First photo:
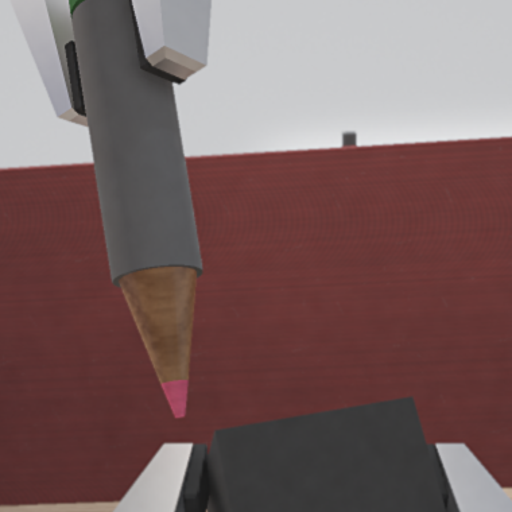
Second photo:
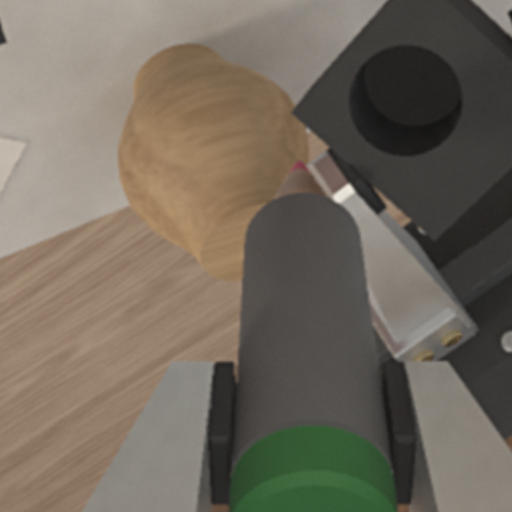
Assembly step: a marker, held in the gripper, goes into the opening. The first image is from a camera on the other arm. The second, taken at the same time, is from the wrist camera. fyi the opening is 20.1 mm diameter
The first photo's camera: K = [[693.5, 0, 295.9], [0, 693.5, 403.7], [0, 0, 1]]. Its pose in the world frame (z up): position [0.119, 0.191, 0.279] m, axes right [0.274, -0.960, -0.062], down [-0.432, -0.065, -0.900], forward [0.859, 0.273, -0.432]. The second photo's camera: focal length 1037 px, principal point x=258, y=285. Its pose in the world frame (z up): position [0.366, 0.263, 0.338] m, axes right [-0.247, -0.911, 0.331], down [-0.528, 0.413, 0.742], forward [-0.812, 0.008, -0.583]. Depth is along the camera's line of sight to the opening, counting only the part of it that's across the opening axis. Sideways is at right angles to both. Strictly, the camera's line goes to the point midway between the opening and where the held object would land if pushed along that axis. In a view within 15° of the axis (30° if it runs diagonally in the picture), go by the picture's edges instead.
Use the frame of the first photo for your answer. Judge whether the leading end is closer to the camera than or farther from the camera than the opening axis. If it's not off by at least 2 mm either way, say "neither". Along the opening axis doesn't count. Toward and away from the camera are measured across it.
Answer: Farther

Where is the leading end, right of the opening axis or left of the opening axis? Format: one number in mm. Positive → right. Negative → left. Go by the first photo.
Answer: -18.8

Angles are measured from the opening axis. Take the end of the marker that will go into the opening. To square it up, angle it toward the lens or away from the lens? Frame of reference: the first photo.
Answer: Toward the lens

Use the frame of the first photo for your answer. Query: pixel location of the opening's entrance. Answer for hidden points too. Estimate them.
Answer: x=287, y=448

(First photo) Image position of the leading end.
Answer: x=180, y=417

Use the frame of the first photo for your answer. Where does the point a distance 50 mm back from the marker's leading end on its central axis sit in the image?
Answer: x=140, y=167

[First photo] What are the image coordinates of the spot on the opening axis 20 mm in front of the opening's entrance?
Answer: x=264, y=351

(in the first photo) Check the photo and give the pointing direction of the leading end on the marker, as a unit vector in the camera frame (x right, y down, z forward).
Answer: [0.16, 0.99, -0.04]

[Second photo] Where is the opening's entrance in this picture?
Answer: x=405, y=101

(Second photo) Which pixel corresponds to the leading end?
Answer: x=299, y=165

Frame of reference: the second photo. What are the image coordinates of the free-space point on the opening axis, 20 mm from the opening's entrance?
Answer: x=393, y=130

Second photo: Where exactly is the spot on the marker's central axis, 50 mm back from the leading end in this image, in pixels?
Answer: x=305, y=327

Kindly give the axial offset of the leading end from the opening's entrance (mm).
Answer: 11.6 mm

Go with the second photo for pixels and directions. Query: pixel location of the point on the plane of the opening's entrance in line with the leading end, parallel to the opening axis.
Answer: x=310, y=147

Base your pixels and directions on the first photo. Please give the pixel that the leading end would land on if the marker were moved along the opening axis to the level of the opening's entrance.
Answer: x=191, y=474
